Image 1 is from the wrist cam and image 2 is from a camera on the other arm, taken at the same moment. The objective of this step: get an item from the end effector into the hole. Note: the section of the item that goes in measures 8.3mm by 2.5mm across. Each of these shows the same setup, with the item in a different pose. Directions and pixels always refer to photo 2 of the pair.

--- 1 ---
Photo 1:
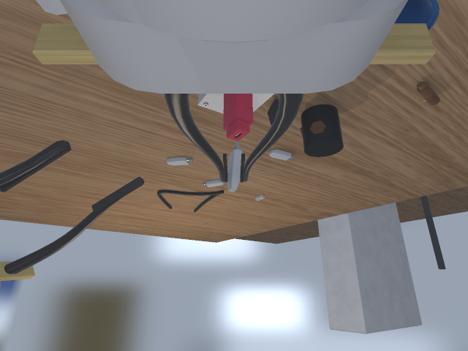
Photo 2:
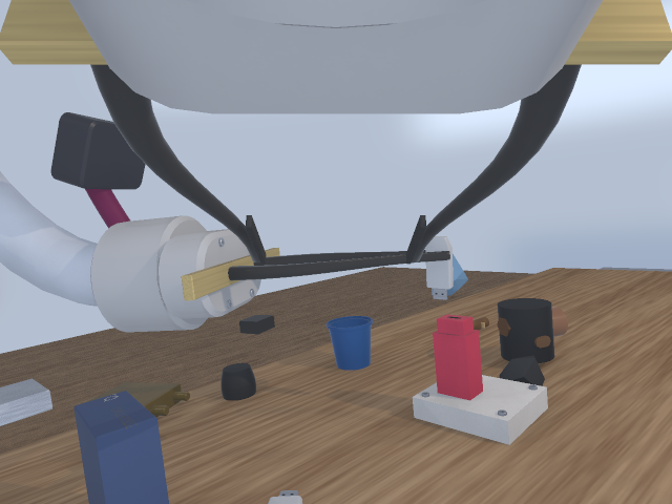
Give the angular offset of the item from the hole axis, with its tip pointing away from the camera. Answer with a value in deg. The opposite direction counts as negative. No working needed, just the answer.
5
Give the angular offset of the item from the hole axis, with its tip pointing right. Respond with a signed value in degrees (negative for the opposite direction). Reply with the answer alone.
-3
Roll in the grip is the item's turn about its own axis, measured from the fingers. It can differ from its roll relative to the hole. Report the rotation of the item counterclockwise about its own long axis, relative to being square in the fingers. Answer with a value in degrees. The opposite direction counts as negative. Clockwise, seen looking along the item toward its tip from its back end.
-16
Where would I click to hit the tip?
[440, 299]
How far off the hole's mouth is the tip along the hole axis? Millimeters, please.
11 mm

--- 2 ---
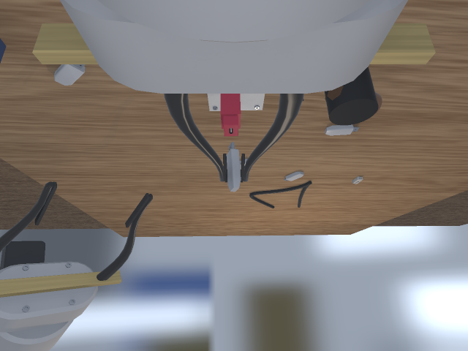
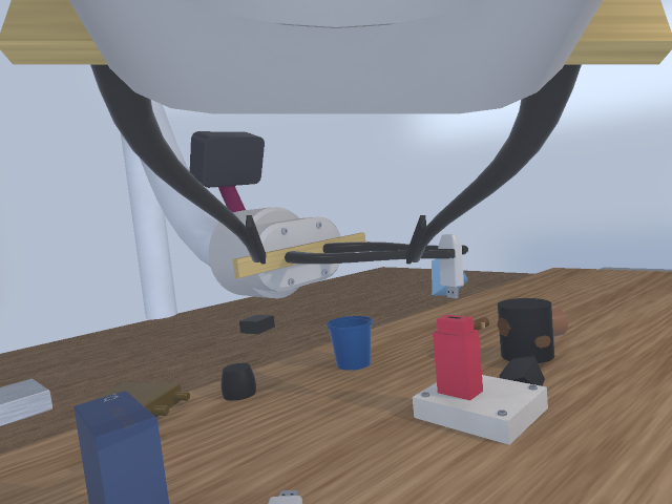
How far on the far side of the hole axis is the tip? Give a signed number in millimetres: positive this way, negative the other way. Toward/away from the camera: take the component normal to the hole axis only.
0
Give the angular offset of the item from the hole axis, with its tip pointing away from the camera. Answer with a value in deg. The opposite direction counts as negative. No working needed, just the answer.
-2
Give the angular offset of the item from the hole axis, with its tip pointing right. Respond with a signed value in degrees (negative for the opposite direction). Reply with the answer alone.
-1
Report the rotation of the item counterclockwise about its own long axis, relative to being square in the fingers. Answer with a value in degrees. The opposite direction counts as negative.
-19
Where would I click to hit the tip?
[452, 297]
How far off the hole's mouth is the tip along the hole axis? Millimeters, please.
12 mm

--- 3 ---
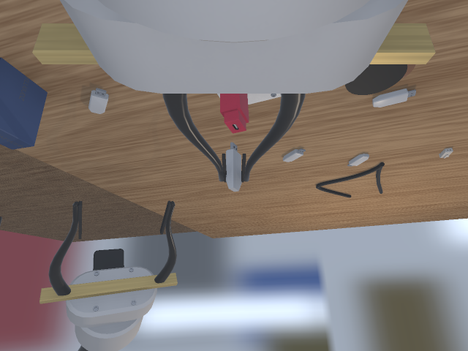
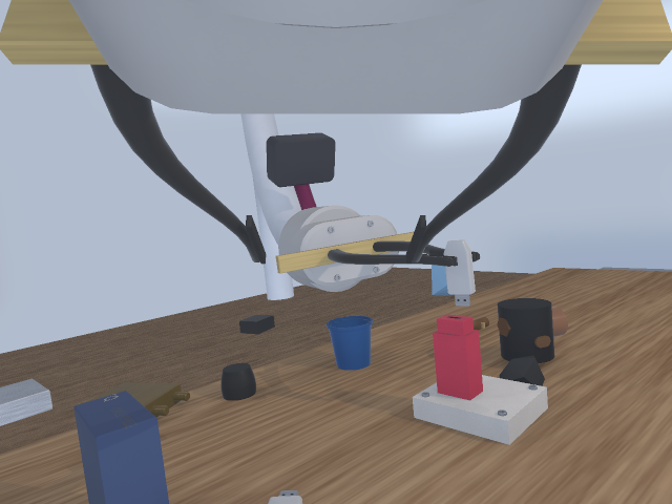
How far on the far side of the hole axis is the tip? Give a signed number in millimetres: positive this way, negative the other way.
-9
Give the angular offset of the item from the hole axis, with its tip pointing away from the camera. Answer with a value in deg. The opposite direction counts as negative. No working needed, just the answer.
1
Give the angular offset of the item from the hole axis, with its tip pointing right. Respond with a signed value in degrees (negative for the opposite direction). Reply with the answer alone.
2
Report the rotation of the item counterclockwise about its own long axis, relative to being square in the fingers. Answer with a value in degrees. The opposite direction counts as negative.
28
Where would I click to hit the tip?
[463, 305]
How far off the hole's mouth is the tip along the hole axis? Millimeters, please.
9 mm

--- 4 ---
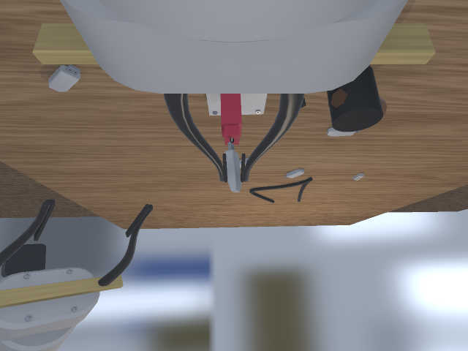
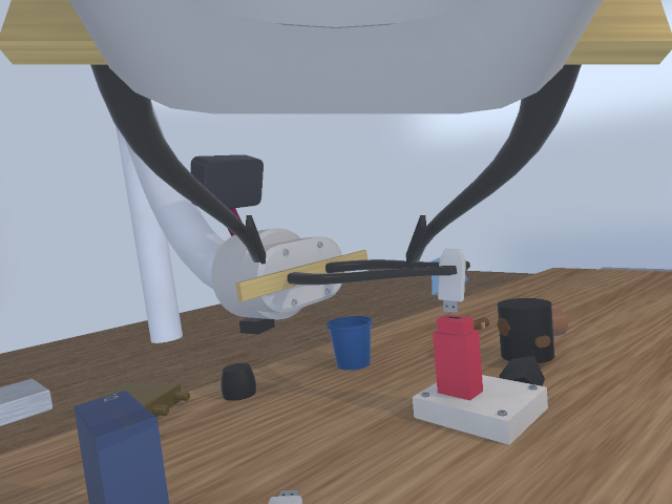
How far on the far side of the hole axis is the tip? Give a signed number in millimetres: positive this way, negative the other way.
0
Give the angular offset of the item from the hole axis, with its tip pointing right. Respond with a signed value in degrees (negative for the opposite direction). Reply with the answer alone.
-7
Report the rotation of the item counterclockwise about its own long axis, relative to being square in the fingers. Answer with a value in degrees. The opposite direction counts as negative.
20
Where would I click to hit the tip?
[450, 311]
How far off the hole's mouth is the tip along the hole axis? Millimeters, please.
3 mm

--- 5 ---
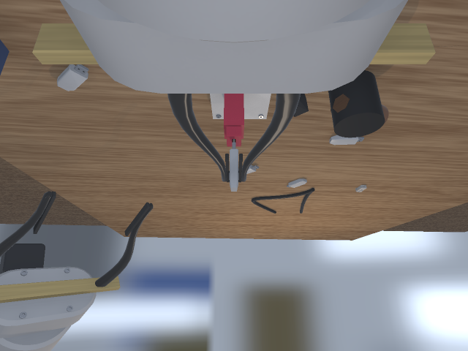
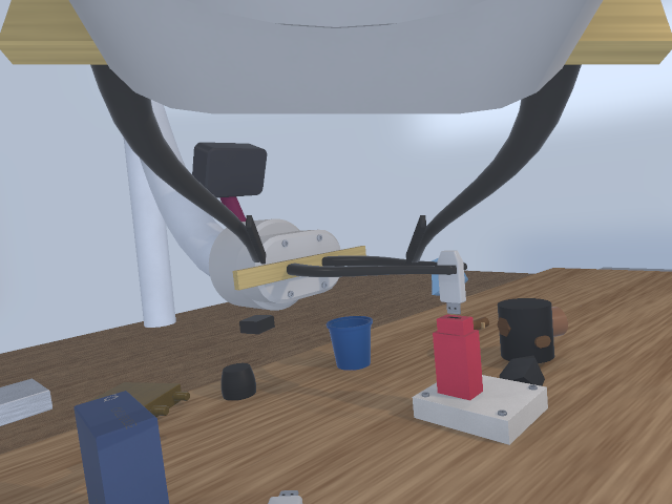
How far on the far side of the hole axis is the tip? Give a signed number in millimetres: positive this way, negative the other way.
0
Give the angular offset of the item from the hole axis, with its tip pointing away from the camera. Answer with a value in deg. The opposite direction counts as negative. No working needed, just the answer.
0
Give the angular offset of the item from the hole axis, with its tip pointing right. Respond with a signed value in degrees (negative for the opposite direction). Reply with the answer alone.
0
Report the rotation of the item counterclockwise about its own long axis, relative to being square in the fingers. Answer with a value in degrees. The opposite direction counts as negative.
0
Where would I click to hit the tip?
[454, 313]
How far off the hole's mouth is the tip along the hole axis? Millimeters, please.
2 mm
